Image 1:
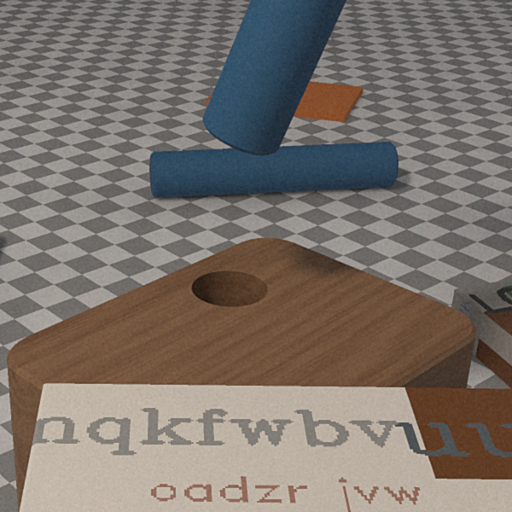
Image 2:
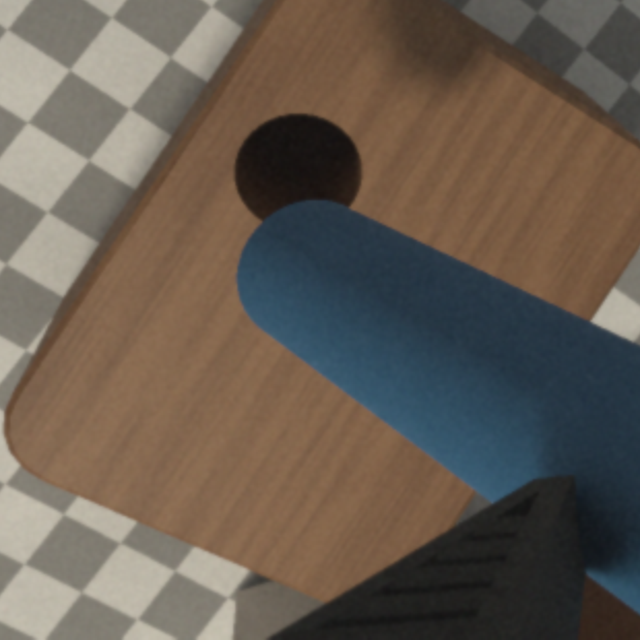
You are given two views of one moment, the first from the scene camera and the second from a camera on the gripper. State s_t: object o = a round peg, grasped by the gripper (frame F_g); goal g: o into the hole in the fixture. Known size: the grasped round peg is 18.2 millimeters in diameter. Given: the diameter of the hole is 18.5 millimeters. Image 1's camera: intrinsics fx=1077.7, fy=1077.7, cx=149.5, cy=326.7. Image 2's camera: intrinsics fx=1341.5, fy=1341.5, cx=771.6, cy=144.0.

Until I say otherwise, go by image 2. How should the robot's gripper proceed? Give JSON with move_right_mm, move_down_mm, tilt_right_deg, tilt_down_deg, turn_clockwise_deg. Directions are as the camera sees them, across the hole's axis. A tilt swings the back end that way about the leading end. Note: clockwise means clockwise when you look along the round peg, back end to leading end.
{"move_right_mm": -1.0, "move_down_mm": -3.4, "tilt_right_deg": -20, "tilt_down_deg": 2, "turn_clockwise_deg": 0}
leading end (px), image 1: (239, 136)
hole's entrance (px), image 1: (229, 288)
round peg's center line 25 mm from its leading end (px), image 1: (284, 31)
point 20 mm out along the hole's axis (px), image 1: (232, 212)
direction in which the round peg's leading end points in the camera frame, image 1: [-0.34, 0.79, 0.50]
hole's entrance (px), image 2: (299, 172)
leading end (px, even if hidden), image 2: (308, 269)
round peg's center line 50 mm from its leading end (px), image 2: (491, 379)
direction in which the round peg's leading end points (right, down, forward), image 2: [-0.62, -0.14, 0.77]
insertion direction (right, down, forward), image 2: [-0.32, -0.21, 0.92]
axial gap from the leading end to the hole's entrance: 39.9 mm
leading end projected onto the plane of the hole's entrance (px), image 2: (307, 193)
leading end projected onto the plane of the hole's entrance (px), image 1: (232, 295)
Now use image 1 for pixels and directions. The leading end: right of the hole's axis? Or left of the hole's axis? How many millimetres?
right, 0.7 mm
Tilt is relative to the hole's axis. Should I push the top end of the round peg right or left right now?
Left
